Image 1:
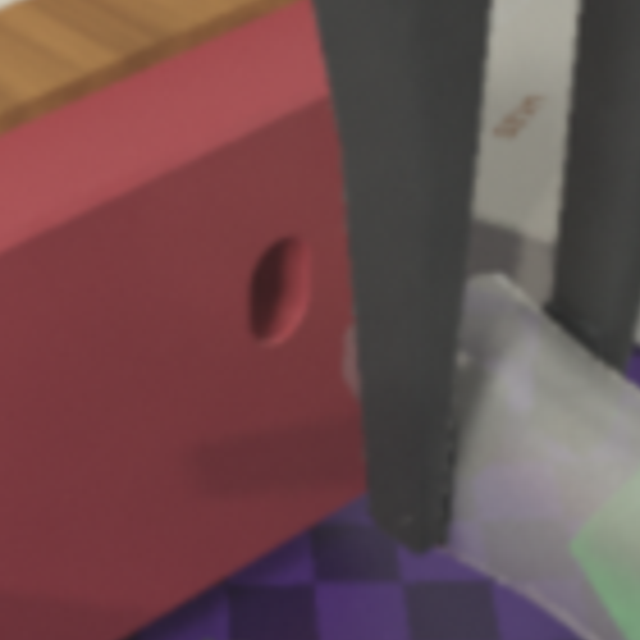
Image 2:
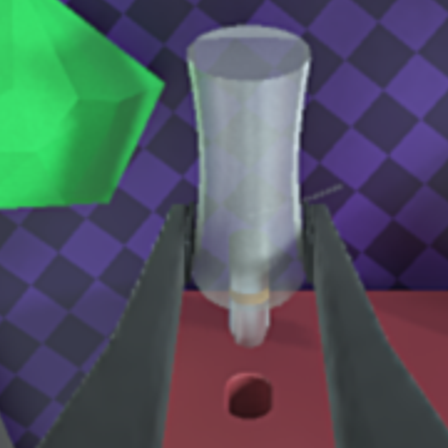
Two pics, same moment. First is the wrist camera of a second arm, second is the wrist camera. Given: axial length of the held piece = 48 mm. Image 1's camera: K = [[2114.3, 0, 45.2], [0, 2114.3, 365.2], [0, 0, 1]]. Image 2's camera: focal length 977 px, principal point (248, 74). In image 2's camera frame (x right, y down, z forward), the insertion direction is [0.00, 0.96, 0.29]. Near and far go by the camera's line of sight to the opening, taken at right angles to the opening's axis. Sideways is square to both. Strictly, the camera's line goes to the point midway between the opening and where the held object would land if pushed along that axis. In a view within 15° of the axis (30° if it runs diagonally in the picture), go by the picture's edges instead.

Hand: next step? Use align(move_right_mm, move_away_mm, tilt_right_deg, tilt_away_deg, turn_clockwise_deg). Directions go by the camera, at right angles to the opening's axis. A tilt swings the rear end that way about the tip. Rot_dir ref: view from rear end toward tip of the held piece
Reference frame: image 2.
align(0.0, 0.0, 0, 0, 0)
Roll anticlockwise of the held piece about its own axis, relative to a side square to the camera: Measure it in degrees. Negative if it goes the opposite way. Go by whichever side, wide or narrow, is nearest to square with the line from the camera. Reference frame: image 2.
0
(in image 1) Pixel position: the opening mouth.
(279, 291)
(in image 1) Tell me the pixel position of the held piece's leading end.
(361, 347)
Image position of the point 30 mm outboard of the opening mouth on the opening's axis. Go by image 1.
(500, 441)
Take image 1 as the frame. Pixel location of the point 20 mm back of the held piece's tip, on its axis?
(515, 451)
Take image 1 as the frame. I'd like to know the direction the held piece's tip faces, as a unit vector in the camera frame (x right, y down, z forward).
[-0.60, -0.47, 0.65]
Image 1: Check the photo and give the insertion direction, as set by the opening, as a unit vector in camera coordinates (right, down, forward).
[-0.60, -0.47, 0.65]
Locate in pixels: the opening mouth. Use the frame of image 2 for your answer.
(248, 395)
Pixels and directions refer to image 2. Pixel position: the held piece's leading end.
(248, 333)
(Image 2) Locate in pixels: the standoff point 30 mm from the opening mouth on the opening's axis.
(248, 231)
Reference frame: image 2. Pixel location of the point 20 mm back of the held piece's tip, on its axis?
(248, 221)
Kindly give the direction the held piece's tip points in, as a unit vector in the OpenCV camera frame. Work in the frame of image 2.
[0.00, 0.96, 0.29]
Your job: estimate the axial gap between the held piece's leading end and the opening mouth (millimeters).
11.8
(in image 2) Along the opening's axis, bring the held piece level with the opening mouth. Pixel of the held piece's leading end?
(248, 395)
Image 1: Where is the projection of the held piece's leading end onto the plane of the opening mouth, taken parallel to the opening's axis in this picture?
(279, 291)
